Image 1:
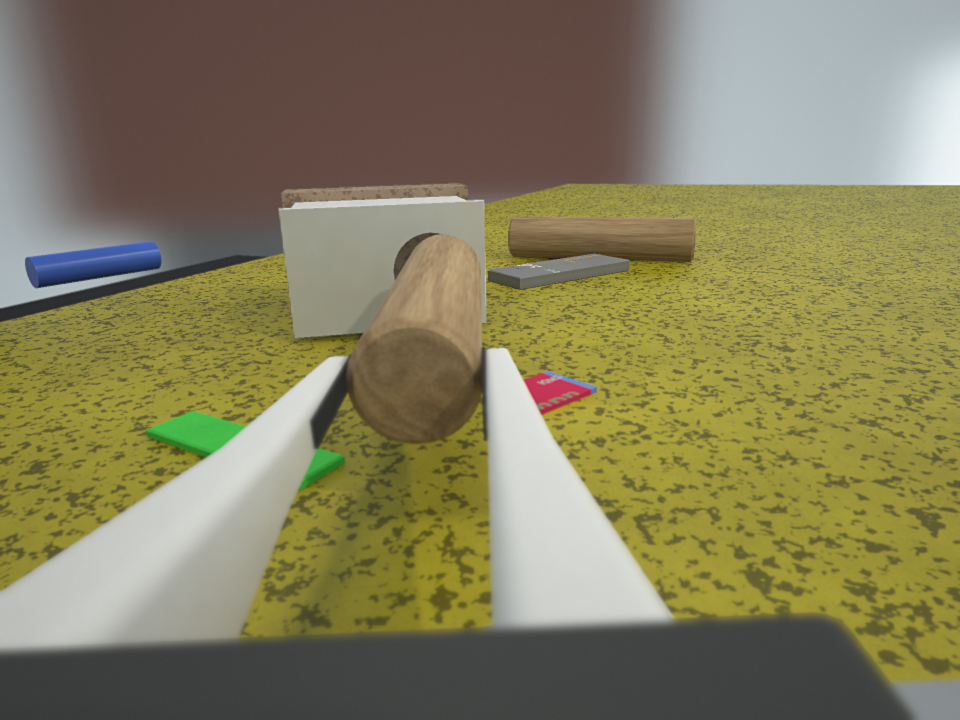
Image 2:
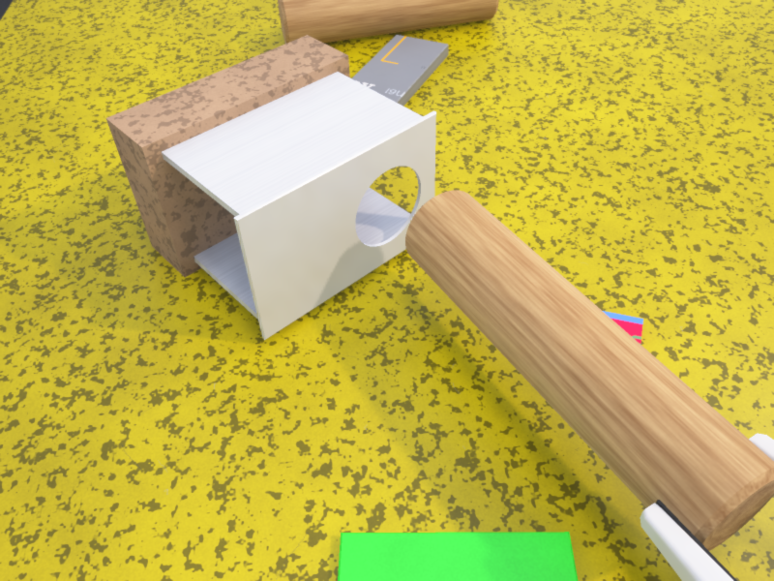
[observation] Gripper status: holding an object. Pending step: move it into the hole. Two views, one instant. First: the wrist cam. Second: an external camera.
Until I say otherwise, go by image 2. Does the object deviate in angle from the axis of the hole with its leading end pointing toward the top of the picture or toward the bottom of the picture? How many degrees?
9° up
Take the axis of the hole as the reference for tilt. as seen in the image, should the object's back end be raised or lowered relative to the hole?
it should be raised.
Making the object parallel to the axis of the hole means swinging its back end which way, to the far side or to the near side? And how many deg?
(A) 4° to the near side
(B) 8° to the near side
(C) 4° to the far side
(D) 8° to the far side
D
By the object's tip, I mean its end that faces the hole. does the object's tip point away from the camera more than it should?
yes
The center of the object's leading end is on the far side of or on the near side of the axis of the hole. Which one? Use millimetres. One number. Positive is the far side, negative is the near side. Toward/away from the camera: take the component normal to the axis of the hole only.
-1.7
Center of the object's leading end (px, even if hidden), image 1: [444, 270]
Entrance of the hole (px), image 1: [431, 270]
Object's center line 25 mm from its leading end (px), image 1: [441, 282]
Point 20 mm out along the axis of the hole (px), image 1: [437, 278]
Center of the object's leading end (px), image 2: [438, 224]
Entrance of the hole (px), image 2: [389, 207]
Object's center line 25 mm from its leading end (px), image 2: [477, 262]
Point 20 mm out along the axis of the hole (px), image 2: [424, 230]
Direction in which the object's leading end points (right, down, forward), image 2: [-0.51, -0.59, 0.62]
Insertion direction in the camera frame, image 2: [-0.67, -0.50, 0.54]
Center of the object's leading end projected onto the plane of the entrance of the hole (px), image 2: [393, 195]
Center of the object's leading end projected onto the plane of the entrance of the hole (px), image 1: [436, 261]
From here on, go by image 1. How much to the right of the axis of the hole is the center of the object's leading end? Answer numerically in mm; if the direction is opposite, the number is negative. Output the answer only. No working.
2.3
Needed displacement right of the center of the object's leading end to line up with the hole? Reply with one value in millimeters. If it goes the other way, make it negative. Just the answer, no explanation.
-2.3
